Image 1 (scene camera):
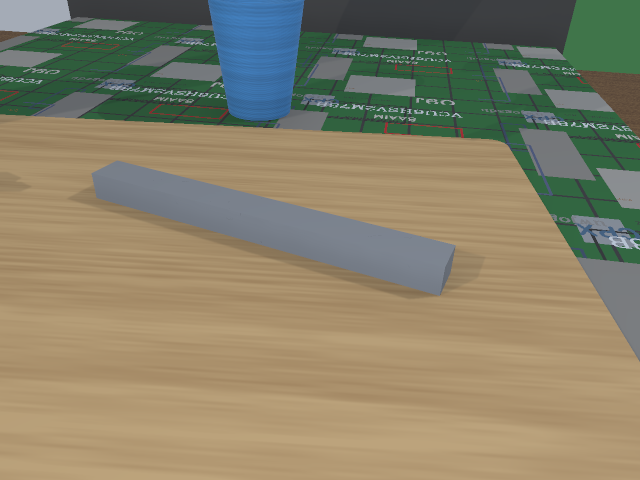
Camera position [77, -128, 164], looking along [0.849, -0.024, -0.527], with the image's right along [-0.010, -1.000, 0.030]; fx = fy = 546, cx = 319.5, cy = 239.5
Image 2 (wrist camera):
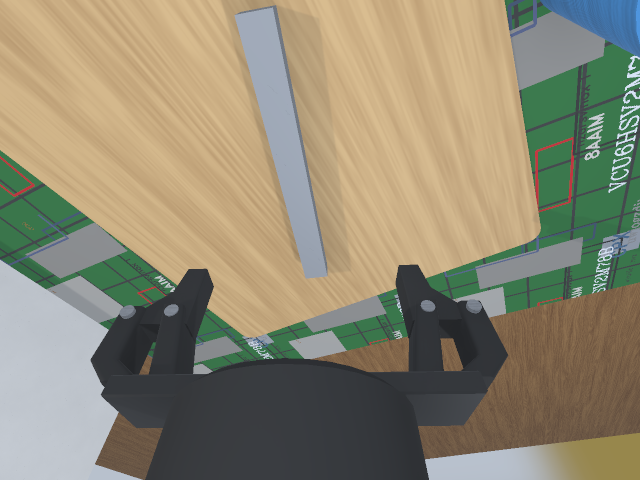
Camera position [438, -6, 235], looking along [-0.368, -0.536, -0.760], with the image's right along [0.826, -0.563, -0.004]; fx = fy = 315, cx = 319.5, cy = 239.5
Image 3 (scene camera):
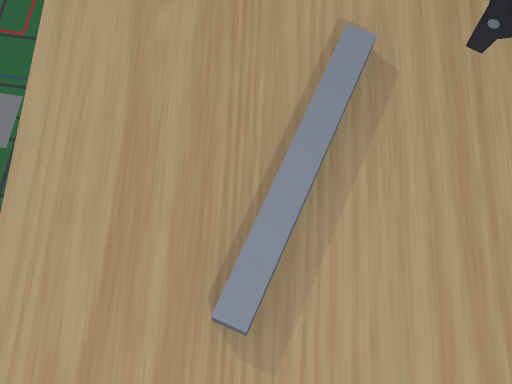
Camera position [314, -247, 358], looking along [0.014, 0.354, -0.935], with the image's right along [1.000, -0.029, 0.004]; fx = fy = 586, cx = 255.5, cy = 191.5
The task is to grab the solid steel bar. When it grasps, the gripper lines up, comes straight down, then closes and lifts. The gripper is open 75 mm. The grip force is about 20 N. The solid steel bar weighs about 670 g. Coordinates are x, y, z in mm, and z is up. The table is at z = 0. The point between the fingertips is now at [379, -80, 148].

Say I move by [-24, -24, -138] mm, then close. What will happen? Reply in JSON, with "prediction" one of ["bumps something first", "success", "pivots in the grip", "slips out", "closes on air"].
{"prediction": "success"}

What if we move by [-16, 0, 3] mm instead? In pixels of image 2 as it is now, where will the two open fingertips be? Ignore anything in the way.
[182, 298] and [362, 294]

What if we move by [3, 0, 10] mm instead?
[208, 296] and [408, 292]
